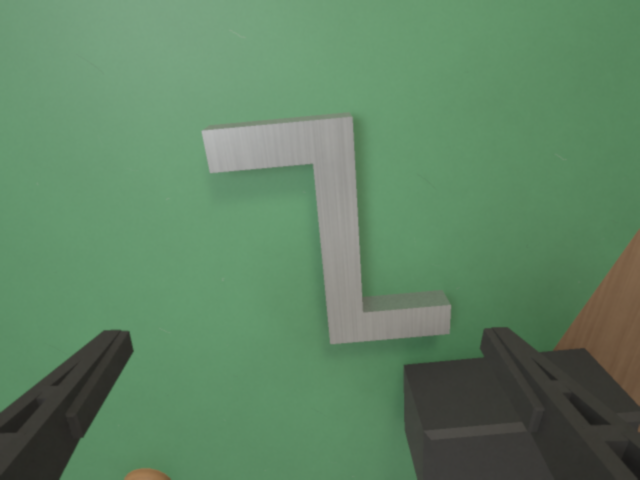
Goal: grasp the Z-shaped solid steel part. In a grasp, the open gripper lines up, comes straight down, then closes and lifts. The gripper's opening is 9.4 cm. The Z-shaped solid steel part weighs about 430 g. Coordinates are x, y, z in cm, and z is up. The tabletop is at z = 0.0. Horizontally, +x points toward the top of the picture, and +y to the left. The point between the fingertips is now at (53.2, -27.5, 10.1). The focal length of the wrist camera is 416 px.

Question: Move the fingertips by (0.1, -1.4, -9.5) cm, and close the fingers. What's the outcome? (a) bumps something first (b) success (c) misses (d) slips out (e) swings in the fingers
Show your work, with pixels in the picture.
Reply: Open fingertips: (239, 211) and (436, 212)
Their height above the table: 0.7 cm
Way in: clear.
The fingers overlap it by 0.8 cm from their tips.
Width at the pads: 1.8 cm
Once gripped, the pads press on it about 5° from head-on.
Weight: about 430 g
Center of mass: (339, 237), 1.3 cm horizontally from the middle of where it's gripped
The pads can hold that.
Answer: b
